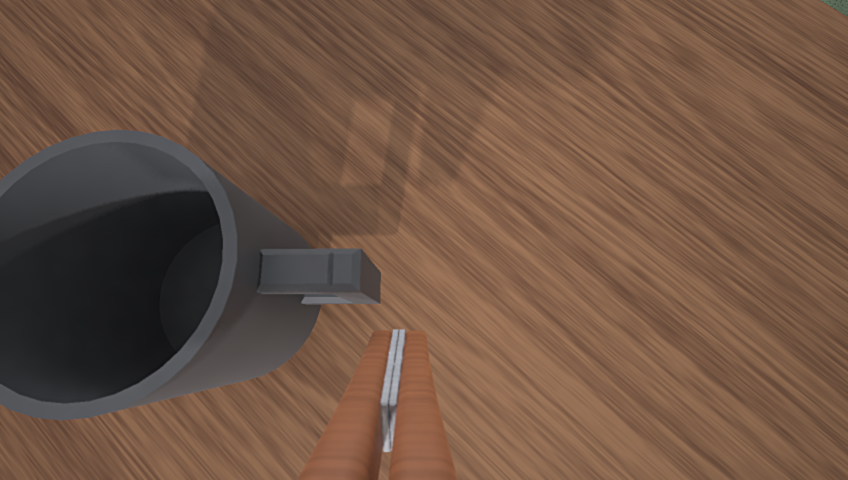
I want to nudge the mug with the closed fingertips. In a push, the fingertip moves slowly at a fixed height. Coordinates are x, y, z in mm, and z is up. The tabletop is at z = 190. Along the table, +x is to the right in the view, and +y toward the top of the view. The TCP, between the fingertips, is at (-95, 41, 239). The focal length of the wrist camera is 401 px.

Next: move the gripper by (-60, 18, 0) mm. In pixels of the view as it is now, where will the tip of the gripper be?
(206, 288)

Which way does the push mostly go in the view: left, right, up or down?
left

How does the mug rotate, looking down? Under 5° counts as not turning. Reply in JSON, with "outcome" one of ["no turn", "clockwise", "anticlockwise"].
{"outcome": "no turn"}

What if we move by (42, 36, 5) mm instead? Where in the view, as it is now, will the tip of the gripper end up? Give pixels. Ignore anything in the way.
(541, 225)

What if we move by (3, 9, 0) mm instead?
(408, 319)
